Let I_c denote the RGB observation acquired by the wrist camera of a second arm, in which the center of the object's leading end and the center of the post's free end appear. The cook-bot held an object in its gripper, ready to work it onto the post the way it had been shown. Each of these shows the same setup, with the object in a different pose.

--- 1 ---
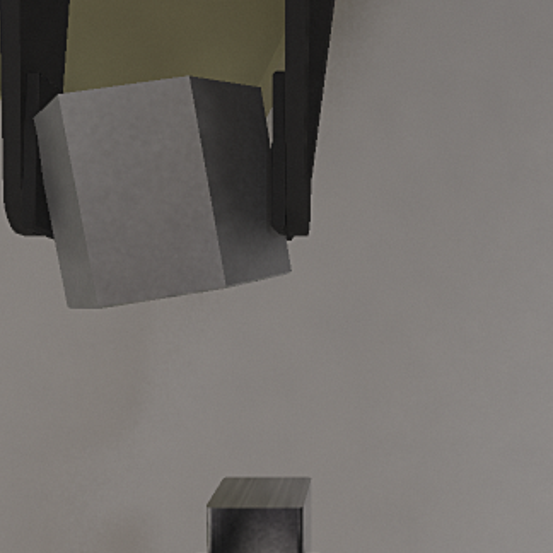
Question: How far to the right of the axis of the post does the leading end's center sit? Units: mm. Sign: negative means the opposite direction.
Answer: -10.2

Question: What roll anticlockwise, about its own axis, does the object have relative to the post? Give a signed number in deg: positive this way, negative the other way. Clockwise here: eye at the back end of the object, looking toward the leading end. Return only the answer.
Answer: -25

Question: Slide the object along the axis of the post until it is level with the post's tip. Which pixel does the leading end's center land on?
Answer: (185, 490)

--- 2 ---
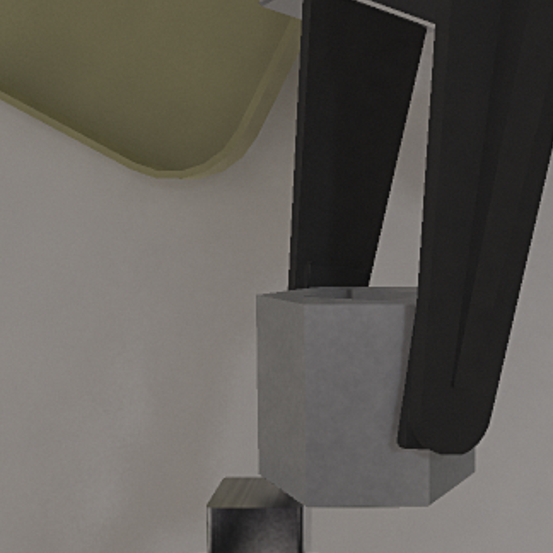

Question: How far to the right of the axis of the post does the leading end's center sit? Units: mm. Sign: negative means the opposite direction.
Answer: +14.5

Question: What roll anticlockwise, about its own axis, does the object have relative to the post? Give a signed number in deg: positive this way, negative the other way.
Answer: -29

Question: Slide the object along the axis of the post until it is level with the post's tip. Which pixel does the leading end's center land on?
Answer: (367, 488)
